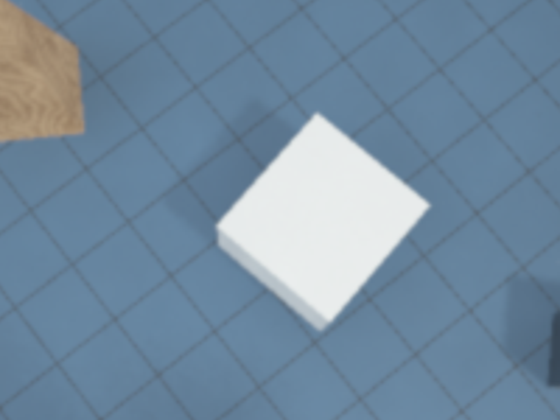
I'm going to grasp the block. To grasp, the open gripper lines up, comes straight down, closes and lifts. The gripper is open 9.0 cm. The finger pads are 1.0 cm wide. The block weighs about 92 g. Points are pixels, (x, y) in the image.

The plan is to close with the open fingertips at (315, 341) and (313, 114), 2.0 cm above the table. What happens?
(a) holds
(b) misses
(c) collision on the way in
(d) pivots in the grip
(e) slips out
a
